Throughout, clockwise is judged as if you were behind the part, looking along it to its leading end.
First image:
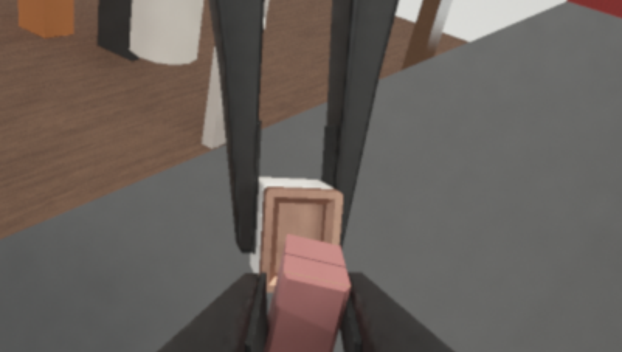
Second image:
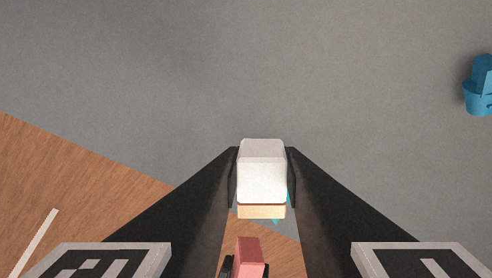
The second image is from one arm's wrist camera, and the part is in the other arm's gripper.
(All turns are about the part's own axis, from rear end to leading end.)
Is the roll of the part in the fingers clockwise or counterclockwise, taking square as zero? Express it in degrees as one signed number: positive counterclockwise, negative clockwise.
-14
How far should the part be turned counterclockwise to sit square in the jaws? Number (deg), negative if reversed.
14
